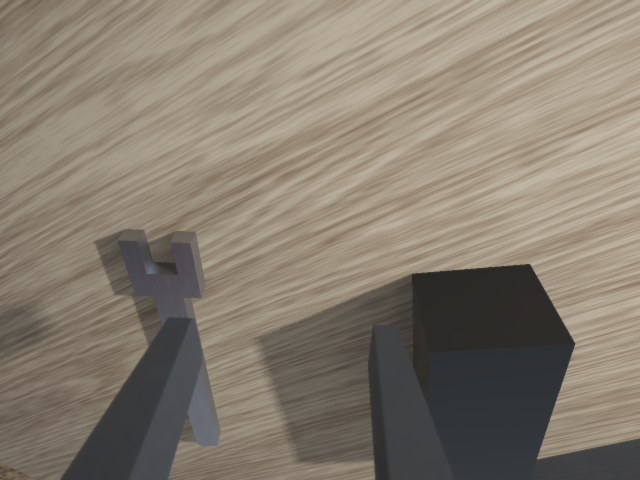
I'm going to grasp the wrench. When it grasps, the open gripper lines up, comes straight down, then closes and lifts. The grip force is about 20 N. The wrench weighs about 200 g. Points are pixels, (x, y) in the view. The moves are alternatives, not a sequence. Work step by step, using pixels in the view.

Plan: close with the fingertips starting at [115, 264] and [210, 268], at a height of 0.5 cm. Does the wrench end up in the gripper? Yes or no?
Way in: clear.
The fingers overlap it by 0.4 cm from their tips.
Width at the pads: 3.1 cm
Once gripped, the pads press on it head-on.
Weight: about 200 g
Center of mass: [186, 350], 6.2 cm horizontally from the middle of where it's gripped
The pads can hold that.
Answer: Yes

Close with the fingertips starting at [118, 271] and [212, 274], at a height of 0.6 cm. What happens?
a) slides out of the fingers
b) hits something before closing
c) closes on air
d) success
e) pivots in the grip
Way in: clear.
The fingers overlap it by 0.3 cm from their tips.
Width at the pads: 3.1 cm
Once gripped, the pads press on it head-on.
Weight: about 200 g
Center of mass: [186, 350], 5.9 cm horizontally from the middle of where it's gripped
The pads can hold that.
Answer: d

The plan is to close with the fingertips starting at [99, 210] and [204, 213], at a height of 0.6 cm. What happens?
Way in: clear.
Between the pads: nothing. They close 0.5 cm to the side of it.
Answer: The fingers miss it, and close on air.

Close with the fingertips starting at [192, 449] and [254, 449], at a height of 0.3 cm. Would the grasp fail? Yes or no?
Way in: clear.
Between the pads: nothing. They close 0.7 cm to the side of it.
Answer: Yes

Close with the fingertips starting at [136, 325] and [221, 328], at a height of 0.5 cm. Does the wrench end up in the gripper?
Way in: clear.
The fingers overlap it by 0.3 cm from their tips.
Width at the pads: 1.4 cm
Once gripped, the pads press on it head-on.
Weight: about 200 g
Center of mass: [186, 350], 2.1 cm horizontally from the middle of where it's gripped
The pads can hold that.
Answer: Yes

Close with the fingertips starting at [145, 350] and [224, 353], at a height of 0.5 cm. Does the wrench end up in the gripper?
Way in: clear.
The fingers overlap it by 0.4 cm from their tips.
Width at the pads: 1.4 cm
Once gripped, the pads press on it head-on.
Weight: about 200 g
Center of mass: [186, 350], 0.0 cm horizontally from the middle of where it's gripped
The pads can hold that.
Answer: Yes.
